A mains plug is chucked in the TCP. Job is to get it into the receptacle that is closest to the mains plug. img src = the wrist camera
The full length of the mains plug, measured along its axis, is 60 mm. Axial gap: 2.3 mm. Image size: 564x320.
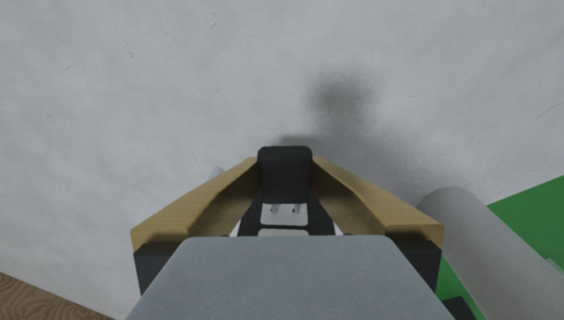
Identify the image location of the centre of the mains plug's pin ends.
[285, 213]
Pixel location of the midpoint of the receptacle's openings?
[284, 210]
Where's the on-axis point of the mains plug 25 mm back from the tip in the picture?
[285, 189]
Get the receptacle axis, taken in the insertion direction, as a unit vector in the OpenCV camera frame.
[0.00, 0.83, 0.55]
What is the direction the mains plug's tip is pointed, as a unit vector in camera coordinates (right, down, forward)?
[0.02, 0.85, 0.52]
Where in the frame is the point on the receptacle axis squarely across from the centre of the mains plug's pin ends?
[284, 208]
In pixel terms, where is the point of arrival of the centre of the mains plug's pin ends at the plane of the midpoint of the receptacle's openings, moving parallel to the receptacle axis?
[285, 215]
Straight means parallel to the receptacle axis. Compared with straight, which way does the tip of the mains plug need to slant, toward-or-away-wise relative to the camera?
Away from the camera
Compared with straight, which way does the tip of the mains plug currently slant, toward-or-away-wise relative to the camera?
Toward the camera
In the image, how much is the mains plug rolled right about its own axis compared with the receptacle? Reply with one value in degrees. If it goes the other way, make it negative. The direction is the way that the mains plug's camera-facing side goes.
2
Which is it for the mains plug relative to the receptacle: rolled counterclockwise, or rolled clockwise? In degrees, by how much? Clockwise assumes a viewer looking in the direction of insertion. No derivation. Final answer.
2° counterclockwise
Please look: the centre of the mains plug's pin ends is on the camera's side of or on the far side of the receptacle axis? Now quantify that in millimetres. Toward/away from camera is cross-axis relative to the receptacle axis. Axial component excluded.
5.3 mm to the camera's side
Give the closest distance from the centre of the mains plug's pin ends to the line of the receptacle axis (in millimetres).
5.4
